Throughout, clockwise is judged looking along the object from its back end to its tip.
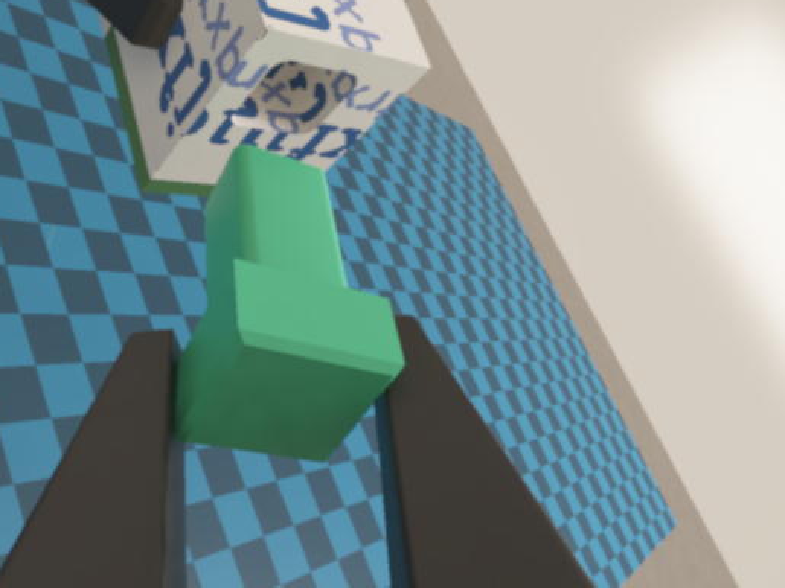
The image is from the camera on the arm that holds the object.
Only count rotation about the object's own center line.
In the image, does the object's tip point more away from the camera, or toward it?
Away
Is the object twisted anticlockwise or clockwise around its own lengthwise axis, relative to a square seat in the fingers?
Clockwise
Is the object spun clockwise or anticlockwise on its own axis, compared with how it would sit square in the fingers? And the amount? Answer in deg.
26° clockwise
